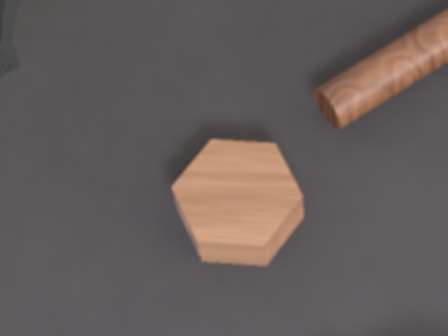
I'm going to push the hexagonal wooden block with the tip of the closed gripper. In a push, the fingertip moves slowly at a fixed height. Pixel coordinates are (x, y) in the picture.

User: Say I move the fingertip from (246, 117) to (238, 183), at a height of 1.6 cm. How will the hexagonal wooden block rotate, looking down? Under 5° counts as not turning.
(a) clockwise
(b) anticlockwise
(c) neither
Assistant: c
